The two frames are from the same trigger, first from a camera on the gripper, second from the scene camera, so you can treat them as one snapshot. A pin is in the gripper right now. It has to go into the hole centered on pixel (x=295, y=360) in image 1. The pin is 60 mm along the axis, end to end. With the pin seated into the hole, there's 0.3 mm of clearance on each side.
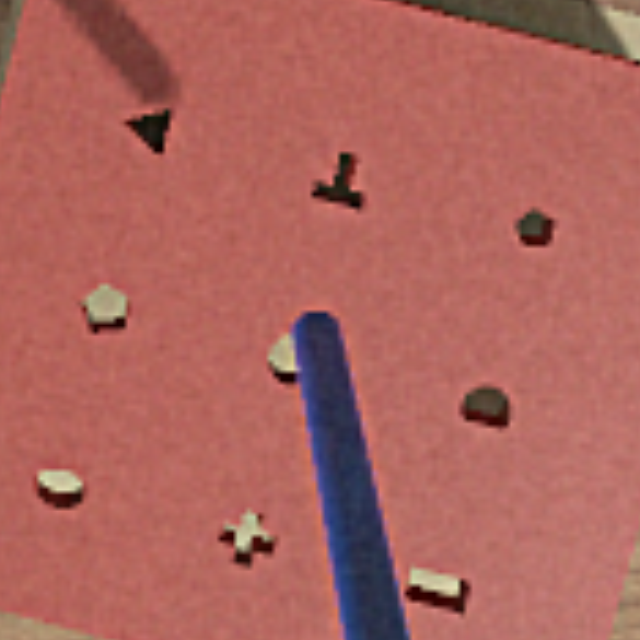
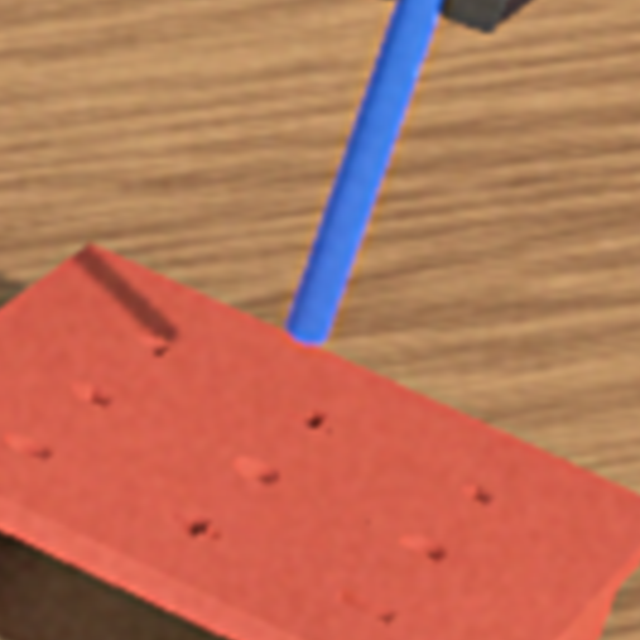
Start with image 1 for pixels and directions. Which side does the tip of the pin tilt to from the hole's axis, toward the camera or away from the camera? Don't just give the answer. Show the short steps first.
If it were straight, the pin would be seen about 23° from end-on
It's seen about 34° from end-on
Its back end leans 34 - 23 = 11° away from the camera, so its tip points toward the camera
Final answer: Toward

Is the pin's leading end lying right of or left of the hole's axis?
Right

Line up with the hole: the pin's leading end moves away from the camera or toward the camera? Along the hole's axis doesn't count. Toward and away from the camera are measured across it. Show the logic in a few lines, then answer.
Image 1: tip at (316, 333), hole at (295, 360)
Image 2: tip at (306, 331), hole at (256, 470)
Let g be the gap along the axis, d the offset away from image 1's camera, and s the offset to the right in image 1
s ≈ 2.4 mm
In image 1 it looks -1.6 mm out along the axis: 0.39 g + 0.92 d - 0.02 s = -1.6
In image 2 it looks 14.1 mm out along the axis: 0.91 g - 0.38 d + 0.13 s = 14.1
Solving: g = 12.3 mm, d = -6.9 mm
Final answer: Away

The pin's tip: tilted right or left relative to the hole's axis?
Right
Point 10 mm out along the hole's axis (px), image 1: (309, 408)
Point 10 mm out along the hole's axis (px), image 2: (288, 379)
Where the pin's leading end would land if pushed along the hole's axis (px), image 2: (267, 441)
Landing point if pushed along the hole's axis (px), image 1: (299, 279)

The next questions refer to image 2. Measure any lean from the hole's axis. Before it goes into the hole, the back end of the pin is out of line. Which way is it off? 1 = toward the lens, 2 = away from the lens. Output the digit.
1

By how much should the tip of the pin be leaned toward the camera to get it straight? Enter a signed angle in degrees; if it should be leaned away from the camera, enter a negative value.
12°
